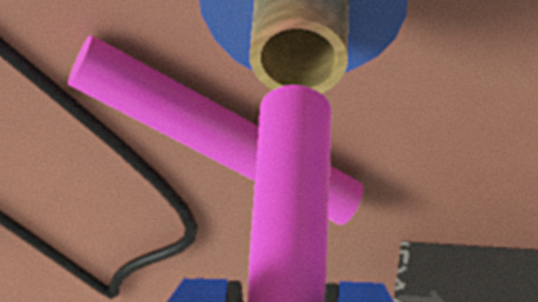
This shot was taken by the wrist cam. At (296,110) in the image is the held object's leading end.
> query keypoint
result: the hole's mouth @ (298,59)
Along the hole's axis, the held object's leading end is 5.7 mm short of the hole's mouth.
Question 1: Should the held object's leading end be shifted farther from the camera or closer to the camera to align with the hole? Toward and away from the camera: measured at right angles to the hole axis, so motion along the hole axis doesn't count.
Closer

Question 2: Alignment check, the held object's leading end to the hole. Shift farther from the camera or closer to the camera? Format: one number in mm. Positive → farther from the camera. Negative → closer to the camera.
-3

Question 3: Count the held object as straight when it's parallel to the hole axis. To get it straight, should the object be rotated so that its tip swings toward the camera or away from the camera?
Away from the camera

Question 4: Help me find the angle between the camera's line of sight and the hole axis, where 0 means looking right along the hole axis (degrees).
42

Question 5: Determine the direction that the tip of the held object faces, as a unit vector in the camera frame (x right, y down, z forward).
[0.03, -0.90, 0.43]

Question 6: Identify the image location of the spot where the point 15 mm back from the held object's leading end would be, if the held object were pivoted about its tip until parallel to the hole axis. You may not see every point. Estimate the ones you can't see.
(291,201)

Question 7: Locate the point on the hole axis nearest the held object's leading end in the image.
(296,91)
